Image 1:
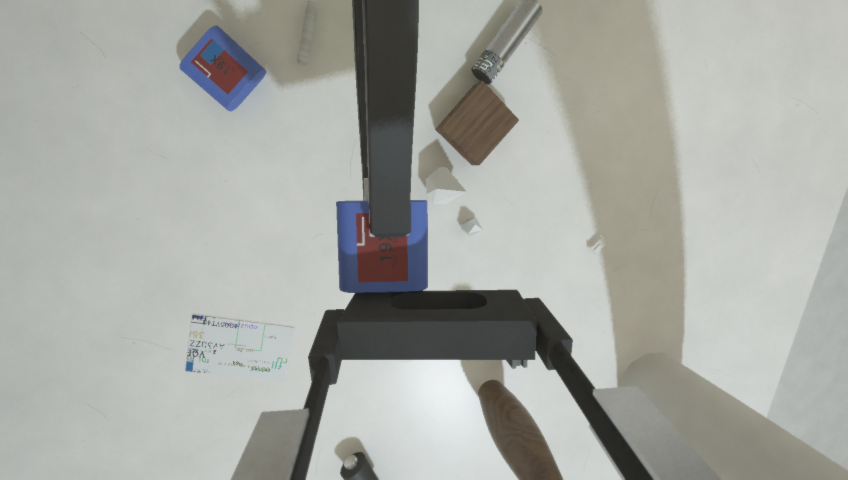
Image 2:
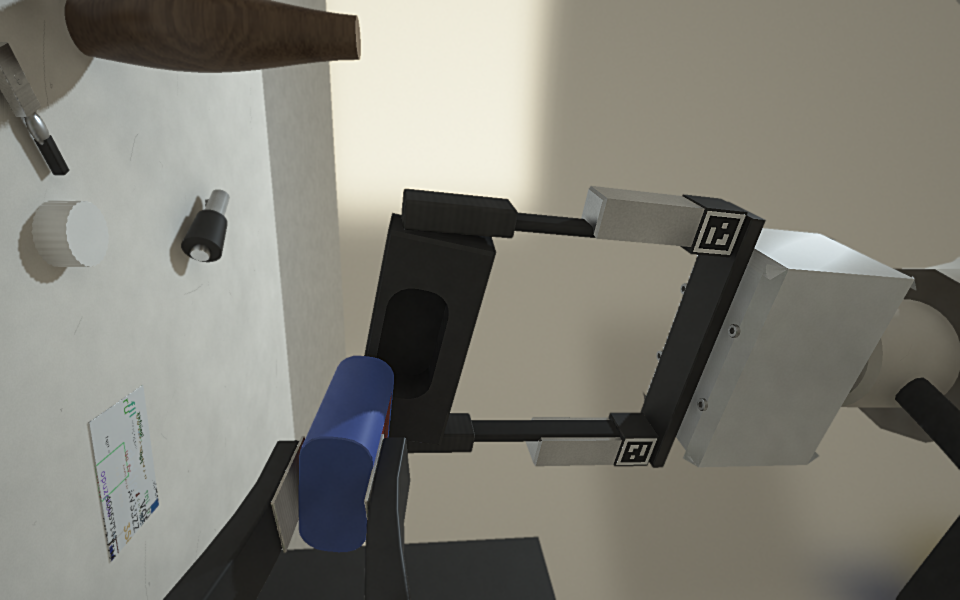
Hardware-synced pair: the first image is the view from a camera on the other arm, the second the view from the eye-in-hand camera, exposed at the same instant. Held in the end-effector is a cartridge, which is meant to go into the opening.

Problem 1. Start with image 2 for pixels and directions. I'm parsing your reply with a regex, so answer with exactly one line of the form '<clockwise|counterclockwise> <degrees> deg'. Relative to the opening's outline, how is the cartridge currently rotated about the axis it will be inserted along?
counterclockwise 6 deg
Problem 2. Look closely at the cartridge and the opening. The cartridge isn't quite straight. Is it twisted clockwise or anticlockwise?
anticlockwise
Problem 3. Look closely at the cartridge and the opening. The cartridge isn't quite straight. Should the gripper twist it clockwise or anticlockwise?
clockwise
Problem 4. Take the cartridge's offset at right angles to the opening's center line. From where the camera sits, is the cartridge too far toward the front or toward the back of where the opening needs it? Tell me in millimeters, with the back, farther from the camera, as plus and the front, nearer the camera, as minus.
+25.5 mm
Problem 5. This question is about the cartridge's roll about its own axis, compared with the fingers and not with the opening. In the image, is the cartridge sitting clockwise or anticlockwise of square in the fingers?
clockwise
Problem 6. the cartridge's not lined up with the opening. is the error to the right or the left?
to the left
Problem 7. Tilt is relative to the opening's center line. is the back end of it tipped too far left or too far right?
left
